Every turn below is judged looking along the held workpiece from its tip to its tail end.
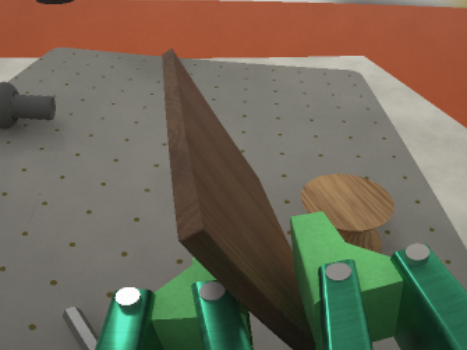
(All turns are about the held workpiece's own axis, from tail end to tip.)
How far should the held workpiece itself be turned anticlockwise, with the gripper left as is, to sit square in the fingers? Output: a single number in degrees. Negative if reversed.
22.9
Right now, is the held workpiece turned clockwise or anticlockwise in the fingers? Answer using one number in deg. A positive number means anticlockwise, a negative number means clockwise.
-22.9
